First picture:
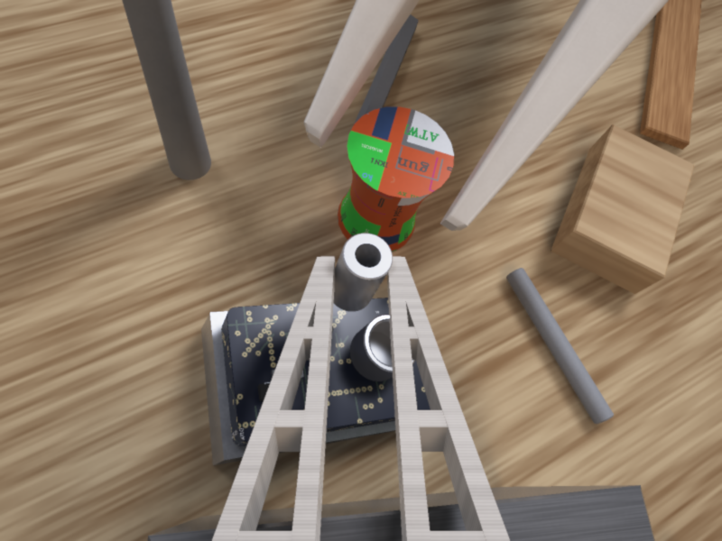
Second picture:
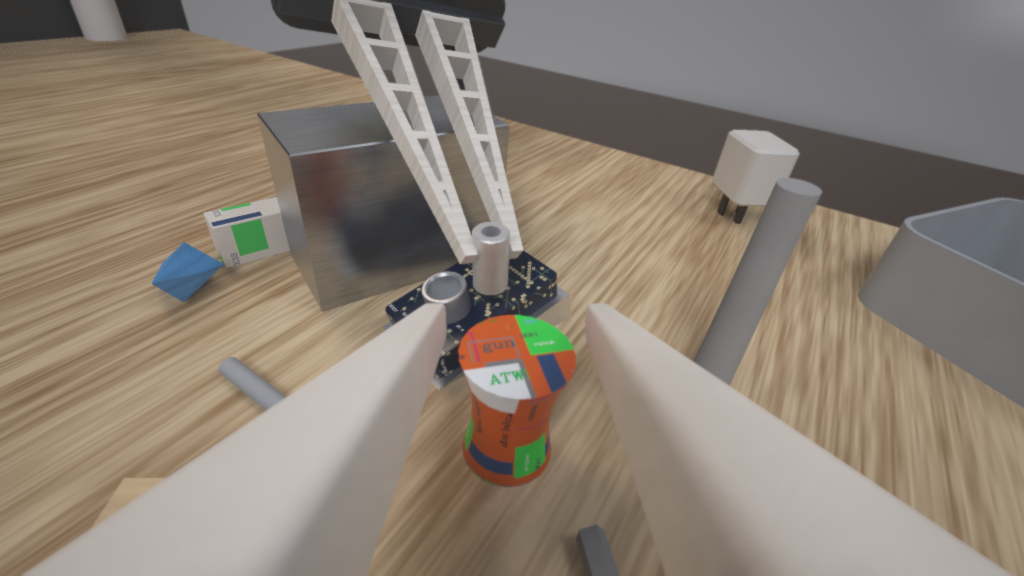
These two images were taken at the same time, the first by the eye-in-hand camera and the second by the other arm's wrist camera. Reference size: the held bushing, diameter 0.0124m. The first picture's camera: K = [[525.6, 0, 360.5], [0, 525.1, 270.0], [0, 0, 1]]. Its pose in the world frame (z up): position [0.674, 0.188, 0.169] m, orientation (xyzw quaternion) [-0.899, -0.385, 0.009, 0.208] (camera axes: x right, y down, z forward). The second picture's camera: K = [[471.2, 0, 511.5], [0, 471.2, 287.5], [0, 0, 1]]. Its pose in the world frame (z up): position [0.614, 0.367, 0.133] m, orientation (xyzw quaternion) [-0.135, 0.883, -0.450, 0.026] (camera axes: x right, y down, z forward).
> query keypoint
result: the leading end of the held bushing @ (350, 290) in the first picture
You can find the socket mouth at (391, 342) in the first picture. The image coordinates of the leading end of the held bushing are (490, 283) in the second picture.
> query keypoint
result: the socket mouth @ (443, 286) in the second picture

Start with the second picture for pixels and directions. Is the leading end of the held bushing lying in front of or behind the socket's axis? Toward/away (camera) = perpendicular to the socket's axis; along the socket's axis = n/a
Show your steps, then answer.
The second picture: tip at (490, 283), socket at (443, 286)
The first picture: tip at (350, 290), socket at (391, 342)
Let g be the gap along the axis, d the offset away from the second picture's camera, and s the offset to the right in the second picture
s ≈ 16.7 mm
In the second picture it looks -3.5 mm out along the axis: 0.73 g + 0.68 d - 0.04 s = -3.5
In the first picture it looks -1.3 mm out along the axis: 0.49 g - 0.7 d - 0.52 s = -1.3
Solving: g = 3.6 mm, d = -8.0 mm
Final answer: in front

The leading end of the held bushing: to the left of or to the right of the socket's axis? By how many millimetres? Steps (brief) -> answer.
Tip at (490, 283), socket at (443, 286)
Gap along the axis ≈ 3.6 mm
Pushed straight in, it lands at (491, 290)
Its miss has a component of 45.7 px to the right
Scale that way ≈ 2.74 px/mm
Offset = 45.7 / 2.74 = 16.7 mm
Final answer: right, 16.7 mm

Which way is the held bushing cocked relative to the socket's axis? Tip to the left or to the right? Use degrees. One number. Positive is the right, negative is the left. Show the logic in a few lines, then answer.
Tip at (490, 283)
20 mm back along its center line: (490, 237)
If it were straight, that would be at (482, 240)
The difference has a component of 8.9 px to the right
At about 3.04 px/mm, that's 8.9 / 3.04 = 2.9 mm
Its tail end leans asin(2.9 / 20) = 8° that way, so its tip points to the left
Final answer: -8

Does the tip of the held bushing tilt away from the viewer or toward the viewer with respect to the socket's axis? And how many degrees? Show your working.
Tip at (490, 283)
20 mm back along its center line: (490, 237)
If it were straight, that would be at (482, 240)
The difference has a component of 1.8 px away from the viewer
At about 1.91 px/mm, that's 1.8 / 1.91 = 0.9 mm
Its tail end leans asin(0.9 / 20) = 3° that way, so its tip points toward the viewer
Final answer: toward, 3°
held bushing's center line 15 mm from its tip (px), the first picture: (361, 267)
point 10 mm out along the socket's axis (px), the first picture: (407, 331)
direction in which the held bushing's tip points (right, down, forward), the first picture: [-0.21, 0.41, 0.89]
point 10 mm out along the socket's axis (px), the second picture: (438, 266)
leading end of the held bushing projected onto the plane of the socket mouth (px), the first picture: (346, 295)

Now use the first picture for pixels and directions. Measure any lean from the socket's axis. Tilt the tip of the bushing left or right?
Left

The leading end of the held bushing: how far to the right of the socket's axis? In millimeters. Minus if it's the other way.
-13.8

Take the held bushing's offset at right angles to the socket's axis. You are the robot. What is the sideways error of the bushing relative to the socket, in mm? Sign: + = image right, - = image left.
-13.8 mm
